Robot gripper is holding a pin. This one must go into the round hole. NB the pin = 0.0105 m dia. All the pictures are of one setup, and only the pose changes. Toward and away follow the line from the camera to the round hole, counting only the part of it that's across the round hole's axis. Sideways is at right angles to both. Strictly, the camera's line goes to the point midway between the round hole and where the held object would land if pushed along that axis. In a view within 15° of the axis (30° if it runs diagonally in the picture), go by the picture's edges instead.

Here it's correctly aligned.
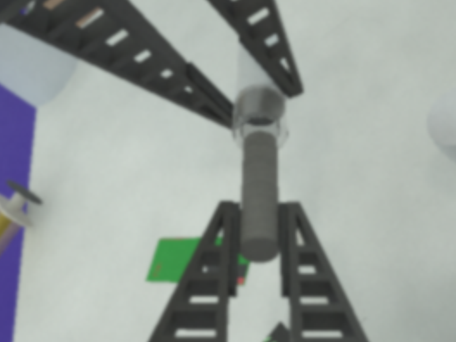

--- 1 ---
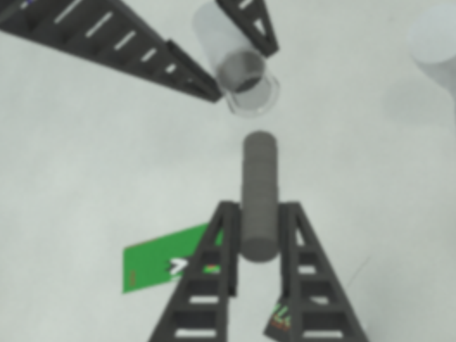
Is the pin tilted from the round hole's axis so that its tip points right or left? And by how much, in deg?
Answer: right, 17 deg
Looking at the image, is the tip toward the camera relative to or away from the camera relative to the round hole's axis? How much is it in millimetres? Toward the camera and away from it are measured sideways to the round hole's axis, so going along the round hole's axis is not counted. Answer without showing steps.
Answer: away, 5 mm
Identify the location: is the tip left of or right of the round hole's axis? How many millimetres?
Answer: left, 5 mm
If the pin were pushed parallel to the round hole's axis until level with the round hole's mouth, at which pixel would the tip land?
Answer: (245, 115)
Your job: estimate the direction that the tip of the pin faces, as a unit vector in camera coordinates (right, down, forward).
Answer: [0.01, -0.75, 0.66]

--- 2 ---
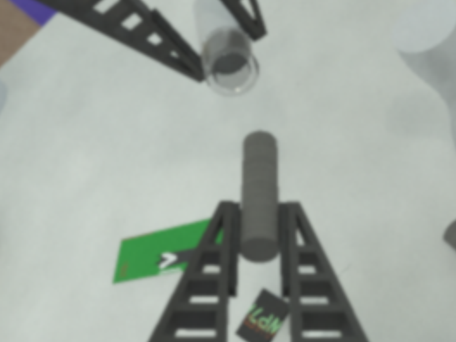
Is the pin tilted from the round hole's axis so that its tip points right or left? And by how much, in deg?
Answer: right, 11 deg
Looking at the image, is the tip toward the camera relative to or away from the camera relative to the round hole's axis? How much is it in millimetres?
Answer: away, 14 mm
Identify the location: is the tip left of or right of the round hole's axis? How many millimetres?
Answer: right, 2 mm
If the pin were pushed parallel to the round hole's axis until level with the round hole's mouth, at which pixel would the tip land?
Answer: (249, 108)
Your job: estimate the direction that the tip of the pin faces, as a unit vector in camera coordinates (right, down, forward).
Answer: [0.01, -0.75, 0.66]

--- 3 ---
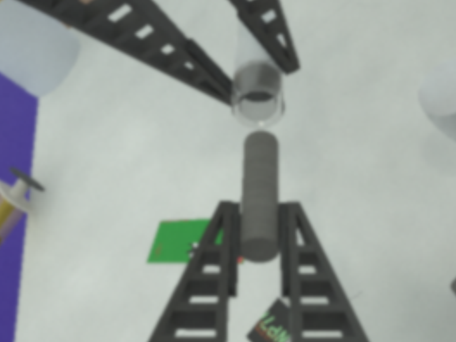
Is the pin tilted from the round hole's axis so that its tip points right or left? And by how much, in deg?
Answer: right, 1 deg
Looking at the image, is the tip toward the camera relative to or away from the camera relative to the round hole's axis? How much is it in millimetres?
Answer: away, 1 mm
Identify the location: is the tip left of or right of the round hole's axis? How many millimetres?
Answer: right, 1 mm
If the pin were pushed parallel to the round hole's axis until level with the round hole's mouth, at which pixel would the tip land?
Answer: (261, 111)
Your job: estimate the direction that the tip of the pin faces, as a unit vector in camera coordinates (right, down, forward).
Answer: [0.02, -0.75, 0.66]

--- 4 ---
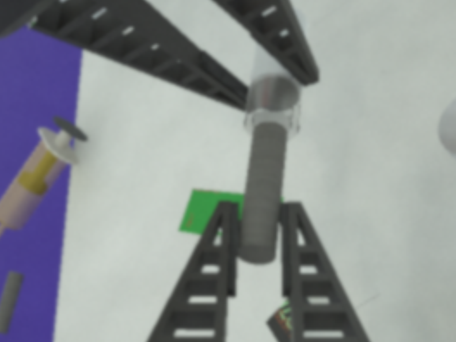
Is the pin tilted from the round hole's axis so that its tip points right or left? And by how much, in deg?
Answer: 0 deg
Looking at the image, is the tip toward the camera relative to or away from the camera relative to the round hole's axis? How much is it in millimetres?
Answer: toward, 4 mm
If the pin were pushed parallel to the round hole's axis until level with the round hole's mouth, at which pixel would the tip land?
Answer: (272, 118)
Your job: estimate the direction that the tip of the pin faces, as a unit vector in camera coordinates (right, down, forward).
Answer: [0.10, -0.84, 0.53]

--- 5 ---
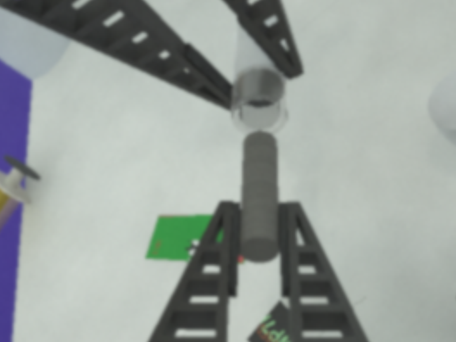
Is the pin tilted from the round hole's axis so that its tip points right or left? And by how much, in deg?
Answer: 0 deg
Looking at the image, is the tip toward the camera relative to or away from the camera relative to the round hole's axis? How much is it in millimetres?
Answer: away, 4 mm
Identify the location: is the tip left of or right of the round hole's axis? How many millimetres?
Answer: 0 mm
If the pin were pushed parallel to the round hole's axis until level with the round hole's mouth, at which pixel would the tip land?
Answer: (260, 127)
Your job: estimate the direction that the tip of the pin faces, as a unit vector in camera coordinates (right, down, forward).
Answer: [0.01, -0.75, 0.66]

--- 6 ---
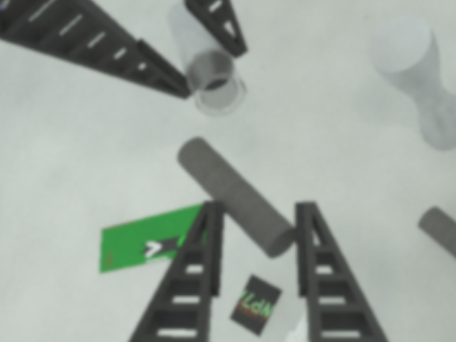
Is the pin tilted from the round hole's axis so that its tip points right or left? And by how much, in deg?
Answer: left, 20 deg
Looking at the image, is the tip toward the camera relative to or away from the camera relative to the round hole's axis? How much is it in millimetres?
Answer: toward, 5 mm
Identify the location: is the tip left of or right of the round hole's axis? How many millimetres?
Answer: left, 14 mm
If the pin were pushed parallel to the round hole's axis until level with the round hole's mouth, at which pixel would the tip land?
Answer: (174, 100)
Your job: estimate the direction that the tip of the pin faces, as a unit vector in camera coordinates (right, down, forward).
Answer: [-0.62, -0.64, 0.46]
